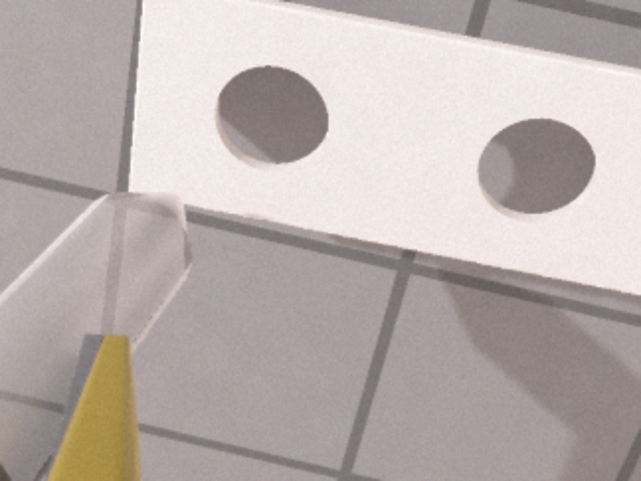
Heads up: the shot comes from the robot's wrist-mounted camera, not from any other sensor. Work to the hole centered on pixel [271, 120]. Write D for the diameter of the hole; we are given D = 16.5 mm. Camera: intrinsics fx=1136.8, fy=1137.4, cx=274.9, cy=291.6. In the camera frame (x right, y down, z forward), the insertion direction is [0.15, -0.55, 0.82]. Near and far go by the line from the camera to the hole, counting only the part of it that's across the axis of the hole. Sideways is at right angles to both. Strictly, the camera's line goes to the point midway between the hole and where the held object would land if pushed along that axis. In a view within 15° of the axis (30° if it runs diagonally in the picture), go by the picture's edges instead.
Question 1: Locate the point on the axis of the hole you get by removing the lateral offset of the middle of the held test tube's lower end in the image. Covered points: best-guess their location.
(259, 153)
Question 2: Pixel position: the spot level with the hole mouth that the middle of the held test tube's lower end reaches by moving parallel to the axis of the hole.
(186, 170)
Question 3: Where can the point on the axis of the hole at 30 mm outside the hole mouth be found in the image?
(233, 224)
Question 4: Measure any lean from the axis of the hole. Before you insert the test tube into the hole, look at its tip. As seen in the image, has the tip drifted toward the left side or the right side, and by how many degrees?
The right side, 8 degrees
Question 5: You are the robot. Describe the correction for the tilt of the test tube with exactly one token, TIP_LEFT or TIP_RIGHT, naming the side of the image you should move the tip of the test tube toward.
TIP_LEFT
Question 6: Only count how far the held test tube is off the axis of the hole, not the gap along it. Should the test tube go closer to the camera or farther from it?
Closer
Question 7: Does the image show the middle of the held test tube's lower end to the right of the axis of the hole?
No
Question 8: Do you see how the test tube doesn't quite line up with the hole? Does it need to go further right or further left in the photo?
It needs to go further right.
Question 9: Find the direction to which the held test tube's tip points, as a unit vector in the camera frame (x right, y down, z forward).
[0.25, -0.46, 0.85]
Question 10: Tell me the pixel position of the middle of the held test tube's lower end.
(170, 204)
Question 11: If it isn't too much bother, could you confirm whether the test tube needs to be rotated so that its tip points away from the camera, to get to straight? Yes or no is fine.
No
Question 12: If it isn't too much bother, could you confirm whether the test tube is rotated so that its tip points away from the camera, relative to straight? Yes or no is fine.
Yes
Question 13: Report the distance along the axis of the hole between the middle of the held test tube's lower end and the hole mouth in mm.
10.6 mm
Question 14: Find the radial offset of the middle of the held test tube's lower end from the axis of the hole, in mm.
15.6 mm
